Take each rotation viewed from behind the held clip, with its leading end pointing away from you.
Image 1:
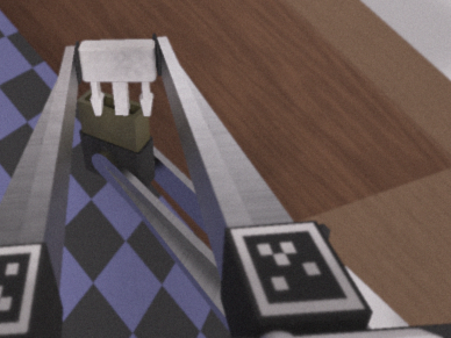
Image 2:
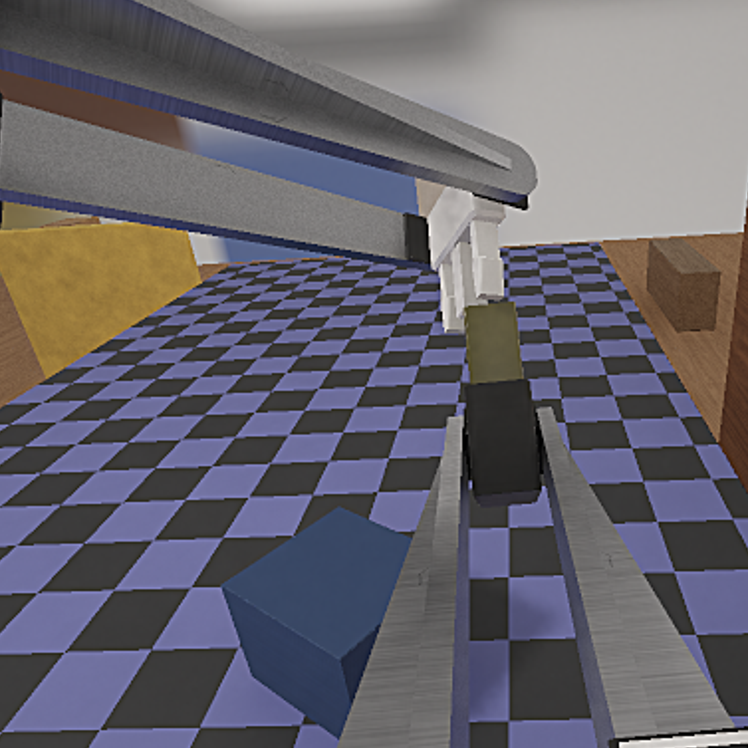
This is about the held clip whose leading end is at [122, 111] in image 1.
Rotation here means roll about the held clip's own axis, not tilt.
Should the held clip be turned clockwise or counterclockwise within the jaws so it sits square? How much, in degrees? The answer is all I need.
Counterclockwise, 11°
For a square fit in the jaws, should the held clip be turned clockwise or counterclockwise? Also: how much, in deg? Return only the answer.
Counterclockwise, 11°
